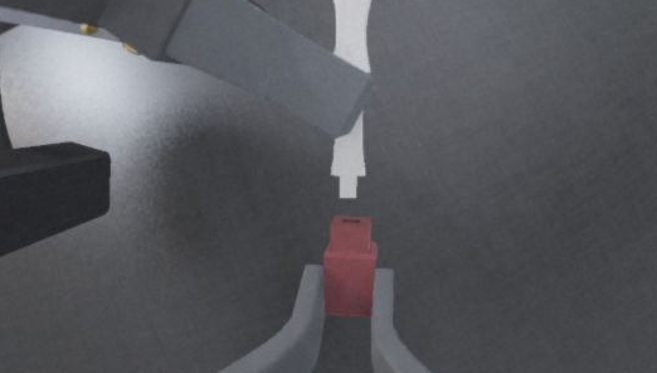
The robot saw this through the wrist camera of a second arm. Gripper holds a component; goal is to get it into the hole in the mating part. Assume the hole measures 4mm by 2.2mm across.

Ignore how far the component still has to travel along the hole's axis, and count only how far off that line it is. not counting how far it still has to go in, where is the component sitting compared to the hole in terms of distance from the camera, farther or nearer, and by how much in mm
nearer, 2.6 mm

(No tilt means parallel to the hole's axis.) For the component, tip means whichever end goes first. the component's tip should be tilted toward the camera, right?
yes

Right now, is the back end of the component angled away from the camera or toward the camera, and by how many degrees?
Toward the camera, 3 degrees

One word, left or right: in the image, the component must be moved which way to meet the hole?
right

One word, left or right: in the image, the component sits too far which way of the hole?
left

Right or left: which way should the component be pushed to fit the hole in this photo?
It should be pushed to the right.
